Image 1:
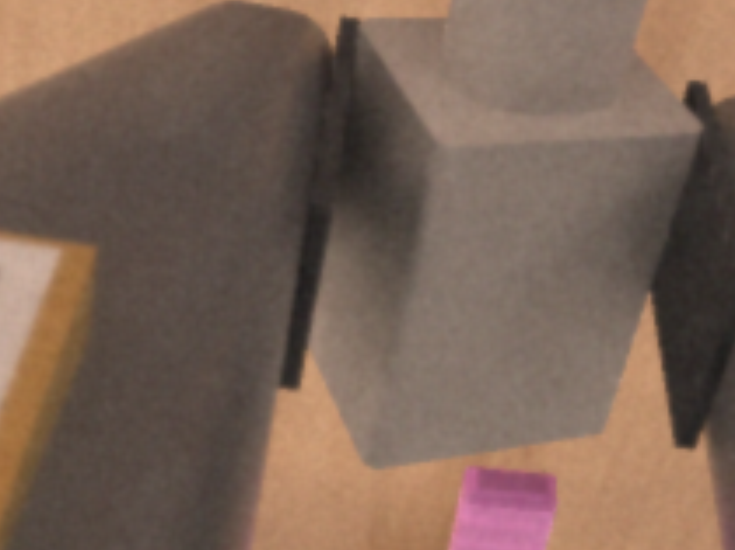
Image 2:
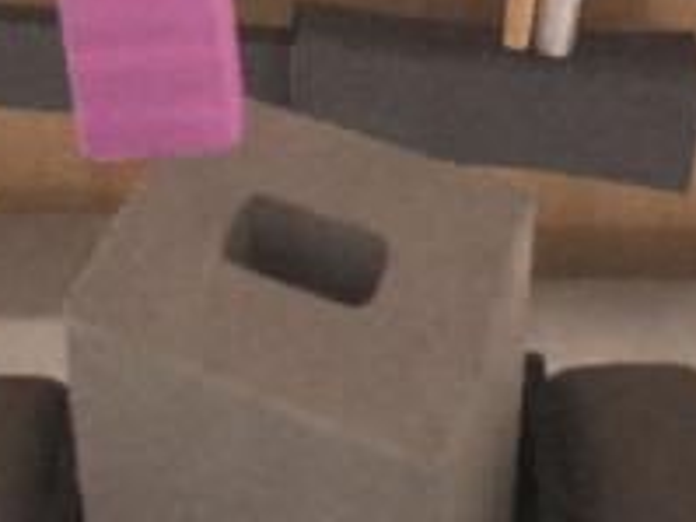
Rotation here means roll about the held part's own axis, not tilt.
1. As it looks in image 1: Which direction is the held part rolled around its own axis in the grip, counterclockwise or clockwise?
Counterclockwise
